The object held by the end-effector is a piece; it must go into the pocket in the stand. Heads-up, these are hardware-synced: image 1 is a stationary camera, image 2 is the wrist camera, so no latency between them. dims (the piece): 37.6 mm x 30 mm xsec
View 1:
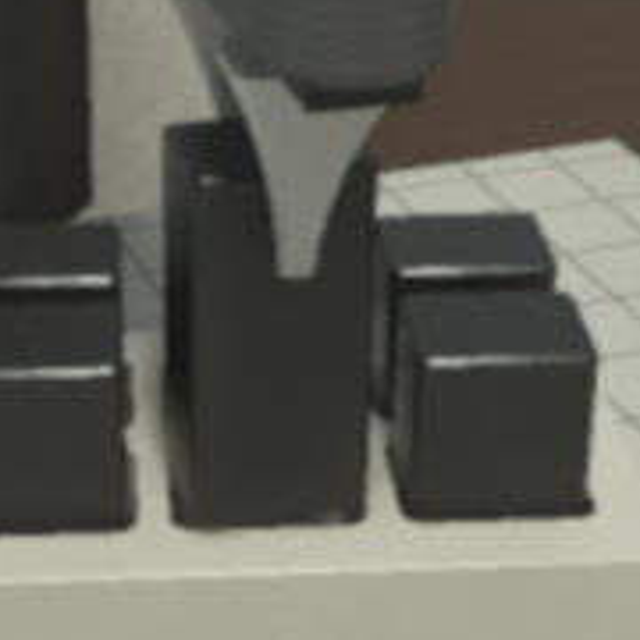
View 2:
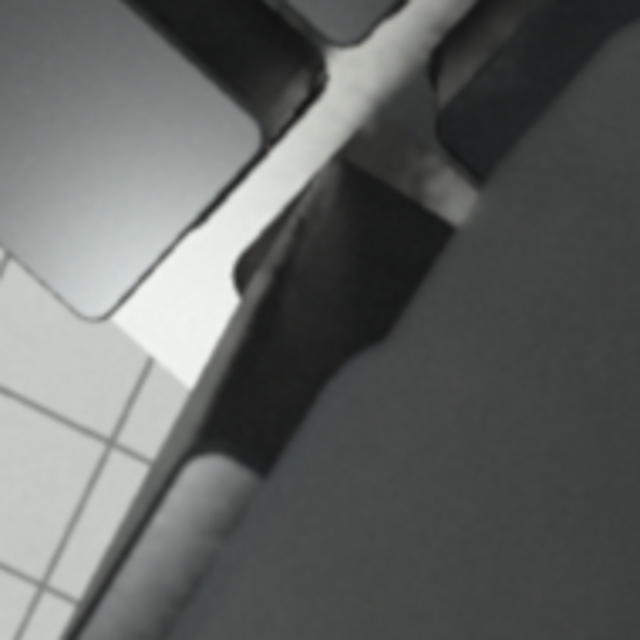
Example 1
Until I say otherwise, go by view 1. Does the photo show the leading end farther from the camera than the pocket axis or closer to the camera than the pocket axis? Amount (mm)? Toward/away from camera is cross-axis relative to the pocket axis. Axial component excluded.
Closer, 2.5 mm

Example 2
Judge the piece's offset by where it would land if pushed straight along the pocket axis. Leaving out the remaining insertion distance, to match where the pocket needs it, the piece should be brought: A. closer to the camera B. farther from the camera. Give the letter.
B

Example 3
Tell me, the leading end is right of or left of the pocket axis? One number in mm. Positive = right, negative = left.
+0.1

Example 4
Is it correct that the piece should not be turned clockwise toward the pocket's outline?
No

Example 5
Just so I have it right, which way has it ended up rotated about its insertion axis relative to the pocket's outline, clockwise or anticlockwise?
Anticlockwise
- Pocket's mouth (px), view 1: (264, 484)
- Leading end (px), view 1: (265, 483)
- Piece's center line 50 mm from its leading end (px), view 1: (267, 271)
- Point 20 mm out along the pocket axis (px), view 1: (265, 402)
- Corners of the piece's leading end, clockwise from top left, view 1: (166, 459), (326, 438), (367, 507), (198, 531)
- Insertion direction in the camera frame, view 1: [0.00, 0.91, 0.40]
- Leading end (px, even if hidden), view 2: (394, 309)
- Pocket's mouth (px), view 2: (407, 292)
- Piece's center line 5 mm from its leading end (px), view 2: (391, 323)
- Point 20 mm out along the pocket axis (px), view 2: (399, 352)
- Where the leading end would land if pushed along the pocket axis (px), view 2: (394, 304)
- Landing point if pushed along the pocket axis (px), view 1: (264, 490)

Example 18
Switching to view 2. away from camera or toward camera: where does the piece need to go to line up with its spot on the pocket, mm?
toward camera, 2.0 mm

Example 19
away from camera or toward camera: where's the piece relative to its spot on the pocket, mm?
away from camera, 2.0 mm
